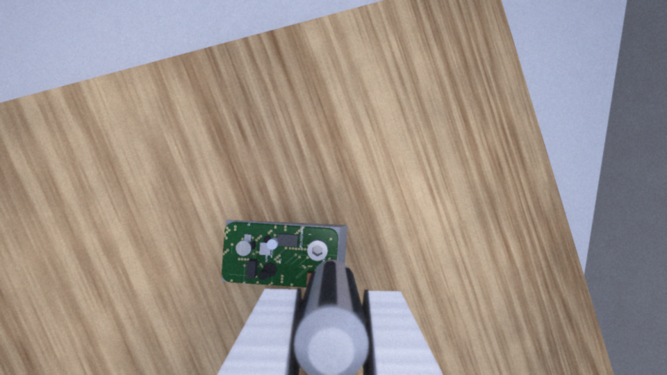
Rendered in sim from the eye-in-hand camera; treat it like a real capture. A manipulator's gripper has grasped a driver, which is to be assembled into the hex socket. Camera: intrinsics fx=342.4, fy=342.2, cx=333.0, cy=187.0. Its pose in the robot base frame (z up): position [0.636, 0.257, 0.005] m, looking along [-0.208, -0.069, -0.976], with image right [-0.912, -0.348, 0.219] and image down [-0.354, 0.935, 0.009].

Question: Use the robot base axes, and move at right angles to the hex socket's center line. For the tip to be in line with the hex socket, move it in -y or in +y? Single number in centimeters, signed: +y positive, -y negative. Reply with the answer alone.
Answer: -0.10
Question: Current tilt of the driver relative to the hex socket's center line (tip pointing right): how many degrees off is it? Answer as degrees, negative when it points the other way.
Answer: 0
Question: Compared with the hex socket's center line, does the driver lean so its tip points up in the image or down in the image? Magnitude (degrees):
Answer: down, 2 degrees
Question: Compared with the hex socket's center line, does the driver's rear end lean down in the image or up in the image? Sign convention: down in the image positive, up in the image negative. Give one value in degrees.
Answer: -2
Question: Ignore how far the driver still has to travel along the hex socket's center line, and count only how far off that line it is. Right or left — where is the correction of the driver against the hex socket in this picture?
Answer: Left
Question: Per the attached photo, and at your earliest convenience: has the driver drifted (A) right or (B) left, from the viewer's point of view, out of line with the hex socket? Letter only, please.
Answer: A
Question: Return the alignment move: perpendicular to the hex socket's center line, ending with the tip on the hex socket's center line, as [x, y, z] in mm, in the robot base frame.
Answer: [8.4, -1.0, -1.8]
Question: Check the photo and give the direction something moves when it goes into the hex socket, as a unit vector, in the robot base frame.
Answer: [-0.21, -0.06, -0.98]
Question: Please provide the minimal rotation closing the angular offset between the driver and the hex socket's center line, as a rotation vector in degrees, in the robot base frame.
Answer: [-2, -1, 0]
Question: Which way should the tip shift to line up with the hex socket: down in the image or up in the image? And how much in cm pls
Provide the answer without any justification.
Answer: up, 0.39 cm
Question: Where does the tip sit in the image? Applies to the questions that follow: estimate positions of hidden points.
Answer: [332, 263]
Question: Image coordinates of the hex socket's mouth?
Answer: [317, 250]
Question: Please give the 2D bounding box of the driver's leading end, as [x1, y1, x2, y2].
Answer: [327, 257, 337, 268]
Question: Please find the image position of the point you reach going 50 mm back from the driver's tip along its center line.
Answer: [332, 291]
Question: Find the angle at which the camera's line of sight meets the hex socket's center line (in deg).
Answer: 11 degrees
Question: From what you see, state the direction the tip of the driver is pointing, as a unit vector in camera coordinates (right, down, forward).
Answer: [0.00, 0.04, 1.00]
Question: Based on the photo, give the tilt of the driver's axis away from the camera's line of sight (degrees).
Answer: 10 degrees
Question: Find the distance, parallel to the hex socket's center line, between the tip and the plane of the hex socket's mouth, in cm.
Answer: Hard to tell from nearly end-on: roughly 0.60 to 2.40 cm. A look from the side would help.
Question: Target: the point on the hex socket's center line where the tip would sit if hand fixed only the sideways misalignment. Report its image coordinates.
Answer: [316, 255]
